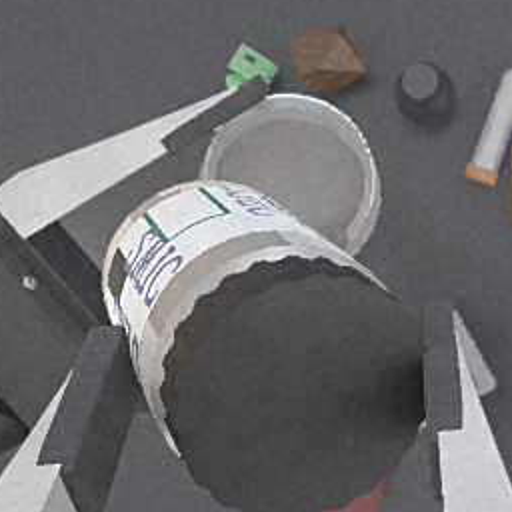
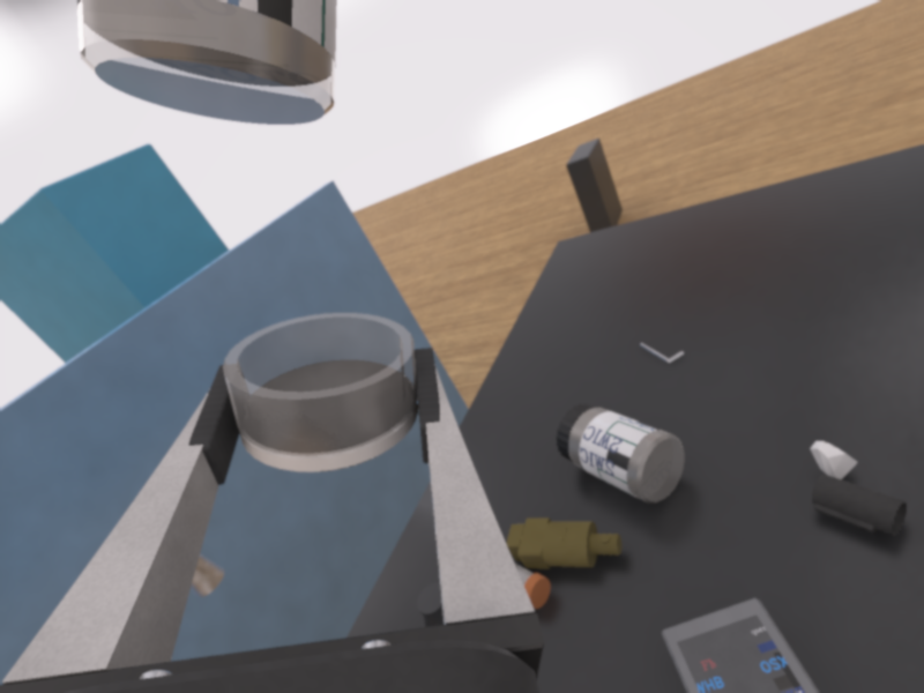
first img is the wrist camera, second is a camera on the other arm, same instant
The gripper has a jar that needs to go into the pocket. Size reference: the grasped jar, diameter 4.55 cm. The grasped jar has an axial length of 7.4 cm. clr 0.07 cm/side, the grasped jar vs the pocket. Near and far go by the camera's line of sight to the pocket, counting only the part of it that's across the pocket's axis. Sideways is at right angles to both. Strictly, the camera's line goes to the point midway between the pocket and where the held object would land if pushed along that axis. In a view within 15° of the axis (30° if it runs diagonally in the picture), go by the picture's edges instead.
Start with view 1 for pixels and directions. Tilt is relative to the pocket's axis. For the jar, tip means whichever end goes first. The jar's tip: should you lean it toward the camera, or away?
toward
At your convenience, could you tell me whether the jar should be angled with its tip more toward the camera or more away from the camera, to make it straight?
Toward
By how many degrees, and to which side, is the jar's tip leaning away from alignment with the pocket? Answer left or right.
17 degrees, left
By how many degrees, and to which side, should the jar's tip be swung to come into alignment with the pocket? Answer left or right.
17 degrees, right
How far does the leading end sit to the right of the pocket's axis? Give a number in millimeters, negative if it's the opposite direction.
-18.2
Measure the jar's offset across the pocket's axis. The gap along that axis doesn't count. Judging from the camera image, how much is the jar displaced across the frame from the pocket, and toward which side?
18.2 mm toward the left
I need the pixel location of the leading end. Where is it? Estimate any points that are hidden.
[208, 276]
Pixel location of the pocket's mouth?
[291, 196]
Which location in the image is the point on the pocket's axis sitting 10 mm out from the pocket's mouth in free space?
[291, 205]
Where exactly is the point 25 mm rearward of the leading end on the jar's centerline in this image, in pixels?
[236, 309]
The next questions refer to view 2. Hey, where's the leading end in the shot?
[219, 97]
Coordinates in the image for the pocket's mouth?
[322, 349]
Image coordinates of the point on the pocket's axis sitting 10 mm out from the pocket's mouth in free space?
[317, 318]
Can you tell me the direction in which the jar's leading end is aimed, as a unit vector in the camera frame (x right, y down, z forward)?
[-0.07, 0.98, 0.17]
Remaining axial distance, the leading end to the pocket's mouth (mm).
66.9 mm
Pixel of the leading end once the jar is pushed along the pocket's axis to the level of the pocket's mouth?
[278, 379]
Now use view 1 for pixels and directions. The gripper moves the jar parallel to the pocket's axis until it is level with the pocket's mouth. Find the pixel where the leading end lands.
[227, 198]
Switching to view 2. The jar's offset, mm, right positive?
-12.9 mm
